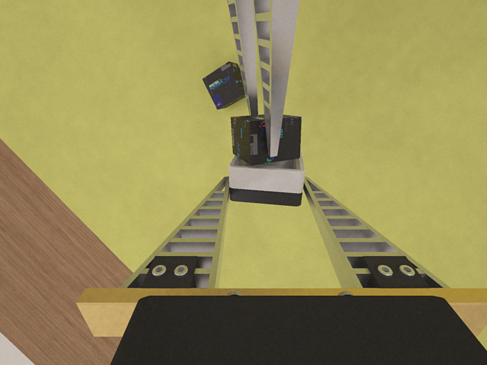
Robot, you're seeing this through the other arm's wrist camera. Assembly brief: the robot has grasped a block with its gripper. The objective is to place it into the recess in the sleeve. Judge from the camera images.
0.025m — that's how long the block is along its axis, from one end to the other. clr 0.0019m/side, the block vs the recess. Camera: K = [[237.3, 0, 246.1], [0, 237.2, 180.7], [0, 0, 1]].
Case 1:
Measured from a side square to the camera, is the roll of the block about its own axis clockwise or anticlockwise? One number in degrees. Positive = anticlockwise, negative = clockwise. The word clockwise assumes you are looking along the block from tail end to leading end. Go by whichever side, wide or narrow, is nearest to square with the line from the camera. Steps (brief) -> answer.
Across its leading end, its midline runs from (241, 159) to (286, 153)
Square to the camera, that would run from (239, 156) to (289, 155)
So it's rolled about 25° anticlockwise
=> 25

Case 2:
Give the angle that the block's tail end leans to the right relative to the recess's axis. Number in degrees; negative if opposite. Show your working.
Leading end at (264, 156)
20 mm back along its center line: (264, 125)
If it were straight, that would be at (265, 125)
The difference has a component of 1.8 px to the left
At about 1.6 px/mm, that's 1.8 / 1.6 = 1.1 mm
Its tail end leans asin(1.1 / 20) = 3° that way, so its leading end points to the right
=> -3

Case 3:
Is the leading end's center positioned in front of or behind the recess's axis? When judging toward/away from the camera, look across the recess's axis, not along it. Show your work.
Leading end at (264, 156), recess at (268, 156)
Gap along the axis ≈ 1.9 mm
Pushed straight in, it lands at (264, 158)
Its miss has a component of 2.3 px toward the viewer
Scale that way ≈ 0.49 px/mm
Offset = 2.3 / 0.49 = 4.7 mm
=> In front

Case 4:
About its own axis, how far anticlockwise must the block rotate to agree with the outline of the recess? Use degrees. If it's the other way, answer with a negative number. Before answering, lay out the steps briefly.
Across its leading end, its midline runs from (241, 159) to (286, 153)
Matched to the recess, that would run from (239, 156) to (290, 156)
So it's rolled about 30° anticlockwise
=> -30

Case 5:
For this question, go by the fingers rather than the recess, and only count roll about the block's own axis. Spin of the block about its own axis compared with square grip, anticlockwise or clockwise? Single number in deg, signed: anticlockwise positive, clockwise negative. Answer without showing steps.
9

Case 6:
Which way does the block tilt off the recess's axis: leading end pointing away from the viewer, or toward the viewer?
Toward

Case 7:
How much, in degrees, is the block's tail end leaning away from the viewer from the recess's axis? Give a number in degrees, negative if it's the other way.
4

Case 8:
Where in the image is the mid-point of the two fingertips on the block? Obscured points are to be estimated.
(263, 140)

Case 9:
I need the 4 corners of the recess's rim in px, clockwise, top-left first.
(245, 147), (295, 150), (297, 168), (236, 164)

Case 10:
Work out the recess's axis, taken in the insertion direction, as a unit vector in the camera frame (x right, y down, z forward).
[-0.01, 0.91, 0.42]

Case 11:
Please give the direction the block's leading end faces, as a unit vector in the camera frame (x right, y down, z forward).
[0.04, 0.94, 0.34]
